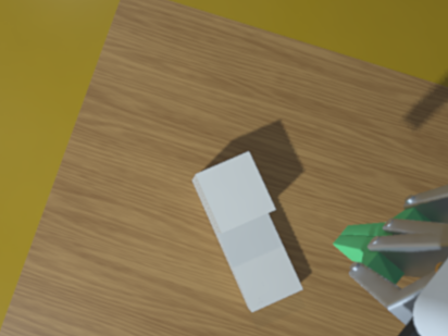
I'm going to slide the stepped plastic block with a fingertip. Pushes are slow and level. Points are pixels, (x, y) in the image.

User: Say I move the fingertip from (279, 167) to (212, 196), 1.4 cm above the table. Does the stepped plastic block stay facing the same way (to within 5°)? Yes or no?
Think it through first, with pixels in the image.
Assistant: In the image, it goes mostly left.
The center of mass is at (240, 216).
The push's line passes above the center of mass.
Pushing left, above the center of mass, turns it counterclockwise.
Answer: No
